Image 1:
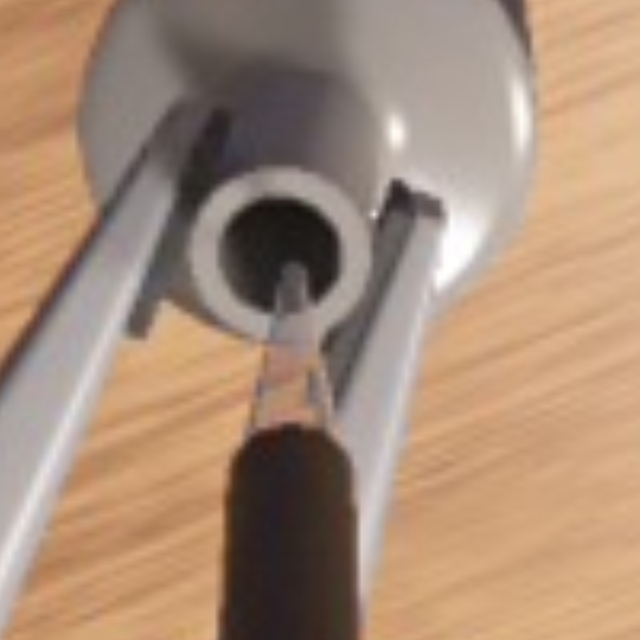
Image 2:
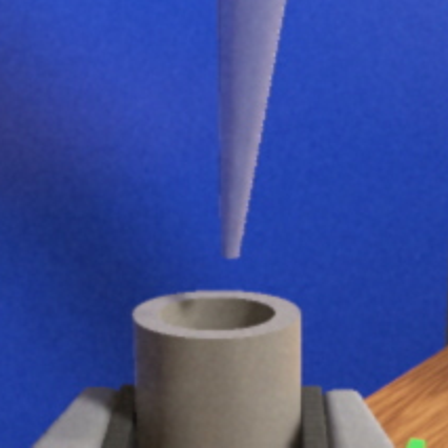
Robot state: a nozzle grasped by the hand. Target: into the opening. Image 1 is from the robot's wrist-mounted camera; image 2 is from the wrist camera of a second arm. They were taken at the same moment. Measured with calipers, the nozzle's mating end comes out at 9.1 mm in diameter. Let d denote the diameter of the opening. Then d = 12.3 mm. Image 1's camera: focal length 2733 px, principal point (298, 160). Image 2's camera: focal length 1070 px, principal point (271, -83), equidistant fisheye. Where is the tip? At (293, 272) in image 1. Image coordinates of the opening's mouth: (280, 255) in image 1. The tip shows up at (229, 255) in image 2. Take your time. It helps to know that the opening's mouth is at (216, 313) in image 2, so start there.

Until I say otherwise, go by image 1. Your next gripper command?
Tilt the nozzle's tail end 4.4° left and 5.8° toward the camera, pivoting on its tip. Move the nozzle 2 mm left. Then push it straight in.
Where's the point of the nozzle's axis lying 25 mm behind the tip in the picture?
(291, 392)
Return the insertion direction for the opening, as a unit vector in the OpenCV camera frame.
[0.06, -0.27, 0.96]
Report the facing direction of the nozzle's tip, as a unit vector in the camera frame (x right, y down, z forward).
[0.00, -0.38, 0.93]
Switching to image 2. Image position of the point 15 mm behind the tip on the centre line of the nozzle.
(241, 116)
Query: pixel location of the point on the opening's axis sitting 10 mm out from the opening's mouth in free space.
(215, 221)
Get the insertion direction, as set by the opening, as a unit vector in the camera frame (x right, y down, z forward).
[0.01, 1.00, -0.07]
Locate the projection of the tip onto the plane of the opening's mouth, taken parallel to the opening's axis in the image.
(230, 310)
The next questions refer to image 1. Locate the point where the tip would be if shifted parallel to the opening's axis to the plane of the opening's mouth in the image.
(296, 252)
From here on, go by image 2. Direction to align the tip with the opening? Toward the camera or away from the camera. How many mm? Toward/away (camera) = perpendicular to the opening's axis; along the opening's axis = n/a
1 mm toward
